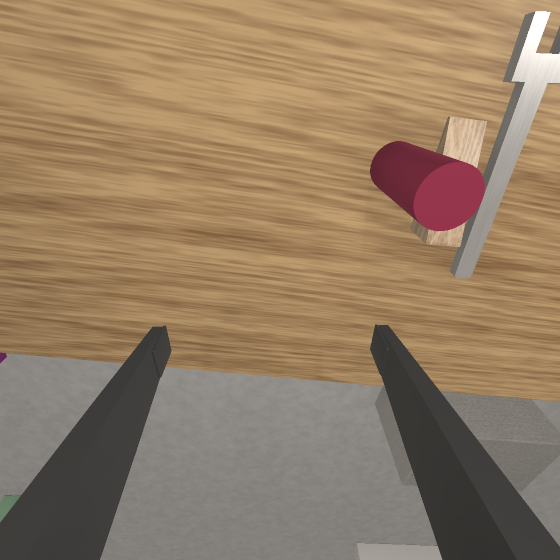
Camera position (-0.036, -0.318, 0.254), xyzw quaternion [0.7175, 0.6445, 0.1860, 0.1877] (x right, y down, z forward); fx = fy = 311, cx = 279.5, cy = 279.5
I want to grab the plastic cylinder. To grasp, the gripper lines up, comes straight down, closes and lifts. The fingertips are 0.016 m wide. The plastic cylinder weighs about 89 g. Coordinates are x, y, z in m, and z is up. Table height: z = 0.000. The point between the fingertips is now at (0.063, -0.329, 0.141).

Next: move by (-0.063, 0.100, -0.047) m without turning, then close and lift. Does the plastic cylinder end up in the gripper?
No.
